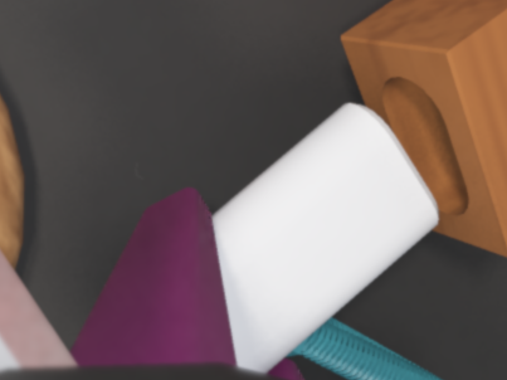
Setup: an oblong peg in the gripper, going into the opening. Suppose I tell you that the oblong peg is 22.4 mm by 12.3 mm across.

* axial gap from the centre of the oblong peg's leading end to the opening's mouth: 3.0 mm
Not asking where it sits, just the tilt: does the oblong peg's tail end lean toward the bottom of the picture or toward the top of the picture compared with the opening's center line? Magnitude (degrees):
4° down
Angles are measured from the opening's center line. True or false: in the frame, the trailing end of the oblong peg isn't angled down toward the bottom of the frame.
False
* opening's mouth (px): (425, 148)
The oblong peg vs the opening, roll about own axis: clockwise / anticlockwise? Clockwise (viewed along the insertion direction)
anticlockwise
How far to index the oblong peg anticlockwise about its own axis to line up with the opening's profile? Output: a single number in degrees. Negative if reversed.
-9
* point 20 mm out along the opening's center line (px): (317, 228)
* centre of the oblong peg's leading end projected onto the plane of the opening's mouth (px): (411, 150)
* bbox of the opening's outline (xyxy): [382, 77, 468, 215]
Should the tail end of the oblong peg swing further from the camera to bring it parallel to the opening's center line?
no
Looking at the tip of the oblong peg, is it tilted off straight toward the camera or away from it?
Toward
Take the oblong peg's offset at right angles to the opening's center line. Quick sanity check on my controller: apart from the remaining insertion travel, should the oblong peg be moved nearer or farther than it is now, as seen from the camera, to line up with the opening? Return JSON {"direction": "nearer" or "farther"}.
{"direction": "nearer"}
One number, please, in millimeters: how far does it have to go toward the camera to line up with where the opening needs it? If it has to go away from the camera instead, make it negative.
+3.5 mm
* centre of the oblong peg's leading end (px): (395, 161)
